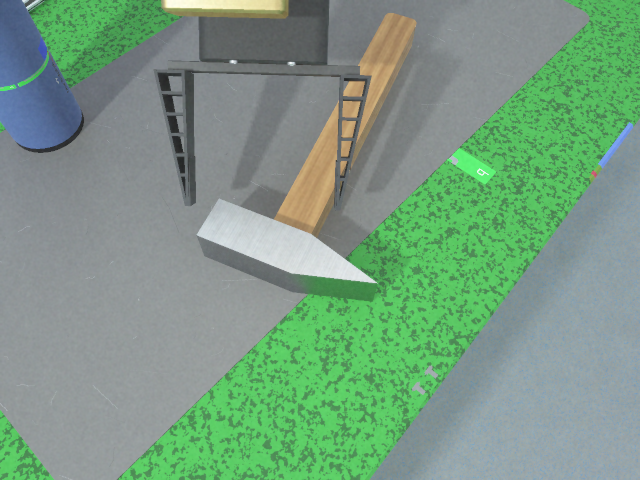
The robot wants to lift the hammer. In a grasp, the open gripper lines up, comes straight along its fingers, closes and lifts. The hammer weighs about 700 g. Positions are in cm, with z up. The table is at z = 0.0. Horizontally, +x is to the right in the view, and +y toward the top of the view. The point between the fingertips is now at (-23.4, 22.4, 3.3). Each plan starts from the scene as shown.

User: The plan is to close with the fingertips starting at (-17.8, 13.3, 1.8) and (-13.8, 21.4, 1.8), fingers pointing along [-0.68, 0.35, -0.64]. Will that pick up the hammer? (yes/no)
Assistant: no

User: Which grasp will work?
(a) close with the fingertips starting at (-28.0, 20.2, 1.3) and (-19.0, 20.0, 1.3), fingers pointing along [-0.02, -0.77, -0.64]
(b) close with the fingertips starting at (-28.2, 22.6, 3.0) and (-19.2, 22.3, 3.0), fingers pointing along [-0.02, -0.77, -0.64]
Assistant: (a)

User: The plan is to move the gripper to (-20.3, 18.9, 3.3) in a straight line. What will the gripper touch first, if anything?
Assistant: The hammer
